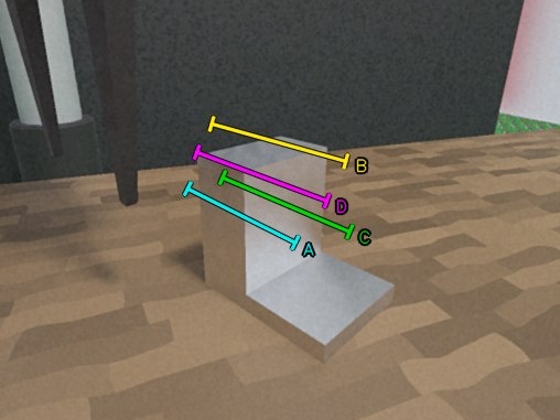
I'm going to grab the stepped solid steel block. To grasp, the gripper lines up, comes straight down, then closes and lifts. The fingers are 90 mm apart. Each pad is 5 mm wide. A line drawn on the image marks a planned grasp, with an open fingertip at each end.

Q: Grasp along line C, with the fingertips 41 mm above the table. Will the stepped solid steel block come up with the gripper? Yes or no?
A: Yes
